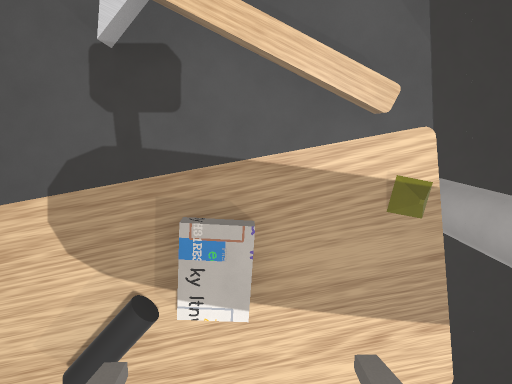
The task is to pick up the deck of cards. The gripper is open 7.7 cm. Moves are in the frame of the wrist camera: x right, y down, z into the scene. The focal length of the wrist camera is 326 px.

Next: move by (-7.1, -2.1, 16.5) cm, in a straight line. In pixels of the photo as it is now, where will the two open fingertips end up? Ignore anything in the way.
(120, 237) and (212, 235)

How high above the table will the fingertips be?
0.7 cm

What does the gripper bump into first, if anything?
The deck of cards
